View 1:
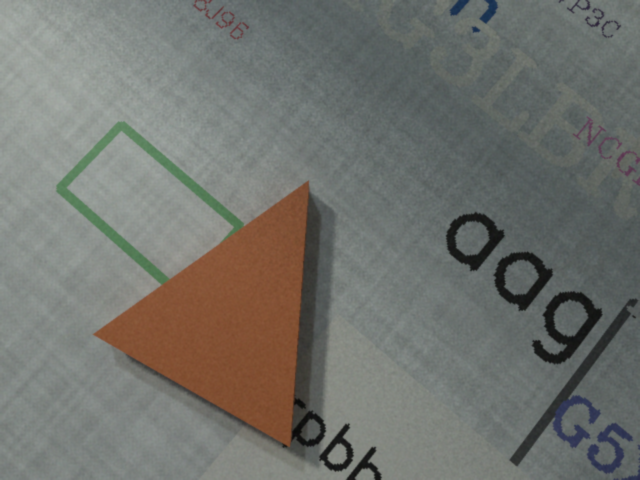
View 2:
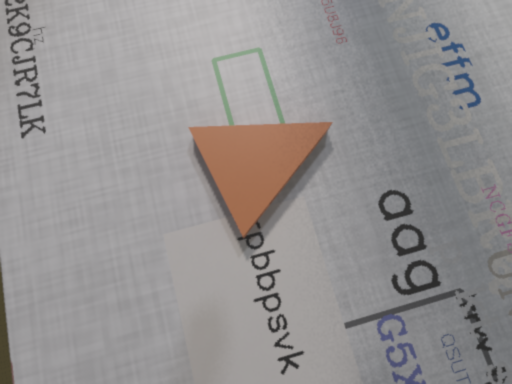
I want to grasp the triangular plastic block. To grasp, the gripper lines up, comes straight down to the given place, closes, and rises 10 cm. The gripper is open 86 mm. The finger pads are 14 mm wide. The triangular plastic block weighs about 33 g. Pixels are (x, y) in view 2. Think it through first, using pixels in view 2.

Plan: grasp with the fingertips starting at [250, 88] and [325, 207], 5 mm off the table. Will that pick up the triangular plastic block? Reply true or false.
Way in: clear.
The fingers overlap it by 9 mm from their tips.
Width at the pads: 31 mm
Once gripped, the pads press on it about 25° from head-on.
Weight: about 33 g
Center of mass: [255, 163], 22 mm horizontally from the middle of where it's gripped
The pads can hold that.
Answer: true
